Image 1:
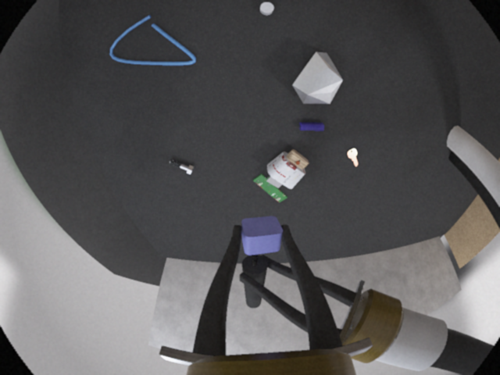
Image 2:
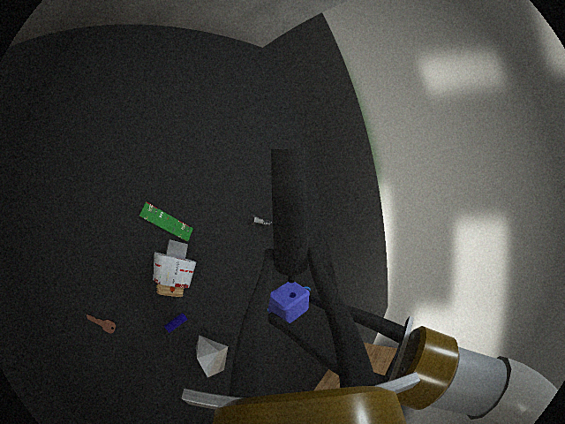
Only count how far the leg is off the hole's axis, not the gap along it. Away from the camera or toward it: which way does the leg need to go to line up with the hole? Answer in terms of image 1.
toward
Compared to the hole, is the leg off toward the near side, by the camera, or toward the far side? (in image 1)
Toward the far side, 4.1 mm.
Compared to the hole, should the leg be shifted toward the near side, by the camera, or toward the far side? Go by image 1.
Toward the near side, 4.1 mm.
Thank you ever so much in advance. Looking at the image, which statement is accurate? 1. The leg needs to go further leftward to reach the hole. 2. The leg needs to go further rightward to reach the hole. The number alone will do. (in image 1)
2
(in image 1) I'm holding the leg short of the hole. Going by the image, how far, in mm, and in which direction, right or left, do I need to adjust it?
5.4 mm, right
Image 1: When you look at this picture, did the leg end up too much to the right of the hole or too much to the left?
left
